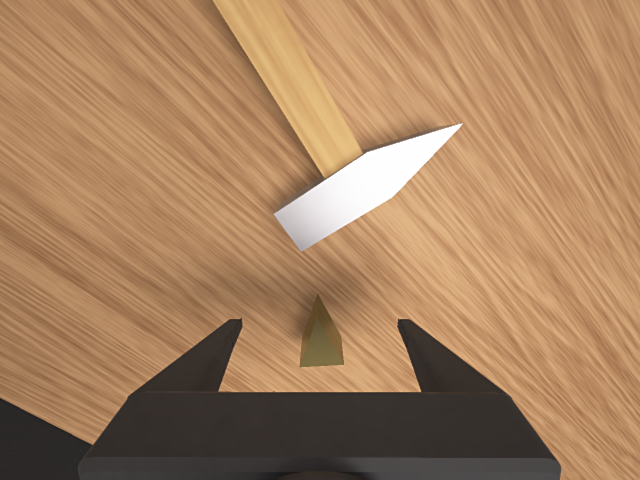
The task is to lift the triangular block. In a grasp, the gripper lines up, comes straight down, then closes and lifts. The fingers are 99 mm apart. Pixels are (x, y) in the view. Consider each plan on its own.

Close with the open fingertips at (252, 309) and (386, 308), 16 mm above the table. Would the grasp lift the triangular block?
Yes.

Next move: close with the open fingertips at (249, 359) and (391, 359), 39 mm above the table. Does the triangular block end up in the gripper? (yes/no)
no

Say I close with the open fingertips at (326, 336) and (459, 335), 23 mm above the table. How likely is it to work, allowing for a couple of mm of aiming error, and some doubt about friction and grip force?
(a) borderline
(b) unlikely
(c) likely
b

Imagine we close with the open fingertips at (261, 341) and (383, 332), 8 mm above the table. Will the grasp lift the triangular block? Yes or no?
Yes

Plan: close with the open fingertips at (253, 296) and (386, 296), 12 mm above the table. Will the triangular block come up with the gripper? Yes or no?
No

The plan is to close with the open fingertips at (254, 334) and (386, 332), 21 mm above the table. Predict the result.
It's held firmly, and lifts cleanly.

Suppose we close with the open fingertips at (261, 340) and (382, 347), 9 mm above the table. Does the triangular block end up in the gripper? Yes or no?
Yes

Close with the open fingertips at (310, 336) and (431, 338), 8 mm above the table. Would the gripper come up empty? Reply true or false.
true

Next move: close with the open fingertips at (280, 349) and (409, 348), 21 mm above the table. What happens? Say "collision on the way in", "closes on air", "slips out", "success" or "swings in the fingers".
success

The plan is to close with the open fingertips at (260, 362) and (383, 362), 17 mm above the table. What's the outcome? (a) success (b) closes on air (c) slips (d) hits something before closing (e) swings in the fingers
b

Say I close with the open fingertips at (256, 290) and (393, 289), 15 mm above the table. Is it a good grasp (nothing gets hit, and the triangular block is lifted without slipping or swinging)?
No.
